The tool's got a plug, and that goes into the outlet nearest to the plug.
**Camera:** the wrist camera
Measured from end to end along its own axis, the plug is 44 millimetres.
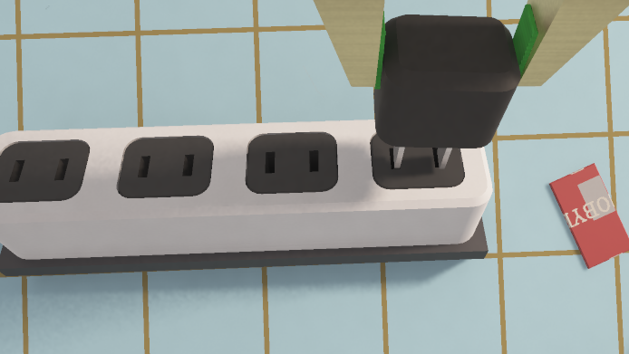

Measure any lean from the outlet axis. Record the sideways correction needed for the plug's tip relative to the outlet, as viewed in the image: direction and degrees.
Right, 3°
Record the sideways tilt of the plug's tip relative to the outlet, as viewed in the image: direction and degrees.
Left, 3°
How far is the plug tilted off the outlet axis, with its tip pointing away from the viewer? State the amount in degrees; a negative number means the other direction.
-1
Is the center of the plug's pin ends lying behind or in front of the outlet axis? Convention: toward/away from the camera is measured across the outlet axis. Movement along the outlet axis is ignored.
In front
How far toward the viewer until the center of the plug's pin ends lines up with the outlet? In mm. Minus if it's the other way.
-2
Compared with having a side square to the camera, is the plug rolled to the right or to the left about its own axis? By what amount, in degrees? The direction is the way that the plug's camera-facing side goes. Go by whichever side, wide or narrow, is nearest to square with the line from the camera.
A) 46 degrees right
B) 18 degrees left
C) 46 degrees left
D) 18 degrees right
D
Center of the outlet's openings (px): (416, 157)
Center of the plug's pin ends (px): (418, 160)
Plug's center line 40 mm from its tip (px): (449, 55)
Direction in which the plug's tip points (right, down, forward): [-0.05, 0.50, 0.87]
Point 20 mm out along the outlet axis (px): (425, 112)
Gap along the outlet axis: 2 mm
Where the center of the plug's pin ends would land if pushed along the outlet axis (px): (417, 164)
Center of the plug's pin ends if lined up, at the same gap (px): (417, 153)
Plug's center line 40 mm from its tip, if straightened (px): (440, 55)
